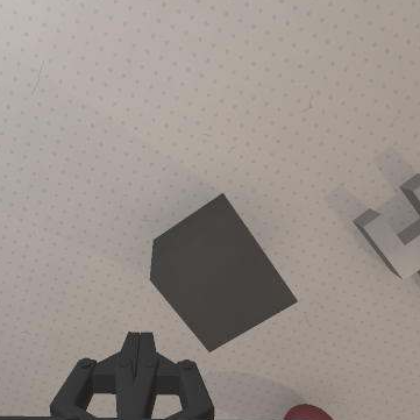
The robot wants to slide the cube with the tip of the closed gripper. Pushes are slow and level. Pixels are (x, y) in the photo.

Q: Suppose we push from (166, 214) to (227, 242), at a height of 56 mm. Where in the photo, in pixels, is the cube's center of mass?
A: (216, 266)

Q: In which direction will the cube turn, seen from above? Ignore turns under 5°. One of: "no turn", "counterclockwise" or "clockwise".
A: clockwise
